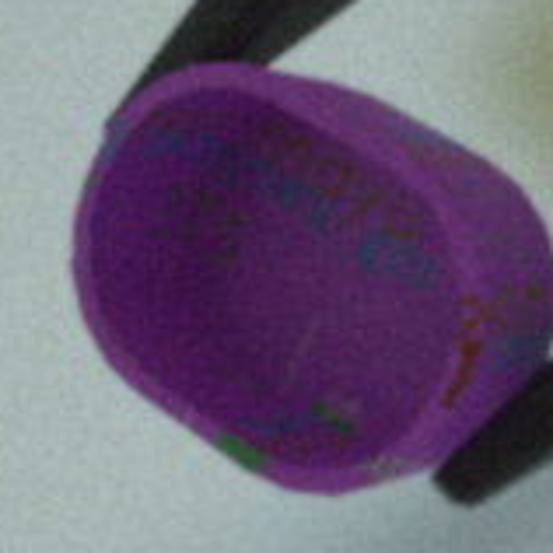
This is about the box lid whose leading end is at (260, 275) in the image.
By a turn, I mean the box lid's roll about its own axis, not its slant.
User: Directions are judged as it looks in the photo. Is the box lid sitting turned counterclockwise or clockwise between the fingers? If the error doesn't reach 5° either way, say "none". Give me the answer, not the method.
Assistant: Counterclockwise

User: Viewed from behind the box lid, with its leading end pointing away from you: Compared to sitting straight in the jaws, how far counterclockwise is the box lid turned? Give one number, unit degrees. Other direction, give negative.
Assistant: -13.0

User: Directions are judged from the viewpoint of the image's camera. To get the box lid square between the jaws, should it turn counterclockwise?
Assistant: No

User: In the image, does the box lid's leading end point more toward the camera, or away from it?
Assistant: Toward

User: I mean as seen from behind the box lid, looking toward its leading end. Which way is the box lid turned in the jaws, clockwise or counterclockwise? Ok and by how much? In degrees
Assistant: 13.0° clockwise
